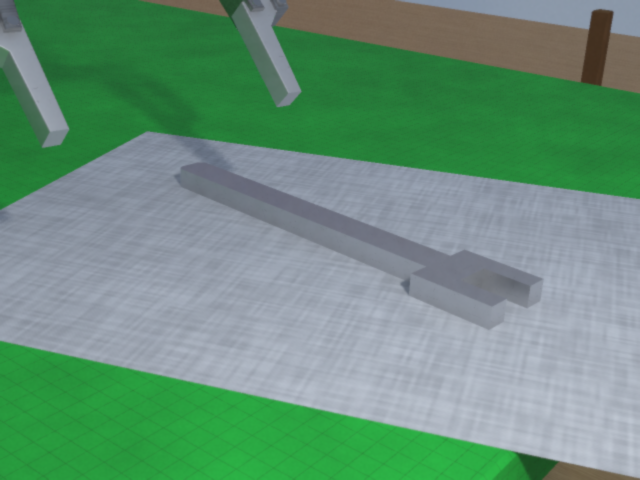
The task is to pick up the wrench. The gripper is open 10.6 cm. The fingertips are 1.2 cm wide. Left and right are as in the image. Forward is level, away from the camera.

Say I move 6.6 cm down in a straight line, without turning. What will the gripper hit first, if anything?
Nothing
